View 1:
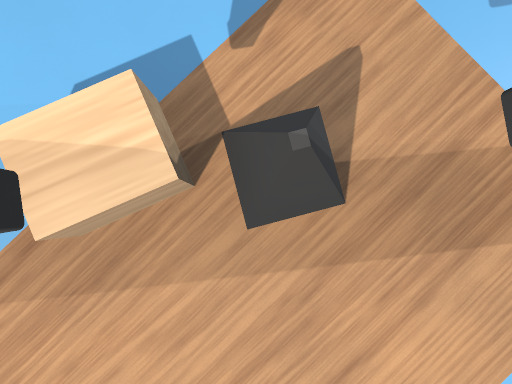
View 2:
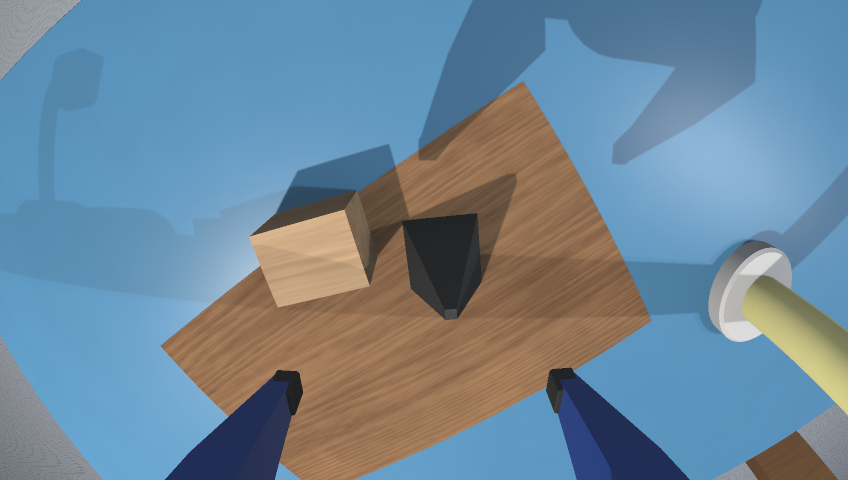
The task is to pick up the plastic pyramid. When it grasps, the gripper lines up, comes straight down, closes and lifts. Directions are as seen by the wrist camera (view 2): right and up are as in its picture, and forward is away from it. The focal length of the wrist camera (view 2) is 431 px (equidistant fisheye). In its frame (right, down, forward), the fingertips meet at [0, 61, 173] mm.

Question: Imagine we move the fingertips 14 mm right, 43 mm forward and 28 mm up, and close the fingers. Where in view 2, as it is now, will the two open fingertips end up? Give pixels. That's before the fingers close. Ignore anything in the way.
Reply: [348, 304] and [552, 301]

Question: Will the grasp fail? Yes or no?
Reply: No

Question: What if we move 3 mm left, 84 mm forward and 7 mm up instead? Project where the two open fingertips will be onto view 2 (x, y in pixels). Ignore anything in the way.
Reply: [334, 327] and [506, 326]

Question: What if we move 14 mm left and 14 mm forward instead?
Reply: [282, 371] and [510, 372]

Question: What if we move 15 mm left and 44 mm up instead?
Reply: [265, 279] and [517, 278]

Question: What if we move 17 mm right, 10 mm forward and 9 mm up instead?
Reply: [343, 358] and [578, 352]

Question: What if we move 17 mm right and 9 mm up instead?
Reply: [338, 364] and [584, 358]

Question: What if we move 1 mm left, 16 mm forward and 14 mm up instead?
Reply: [306, 343] and [536, 341]

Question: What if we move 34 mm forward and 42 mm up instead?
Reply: [317, 278] and [531, 276]

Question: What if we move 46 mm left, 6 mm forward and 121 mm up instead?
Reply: [213, 110] and [440, 97]
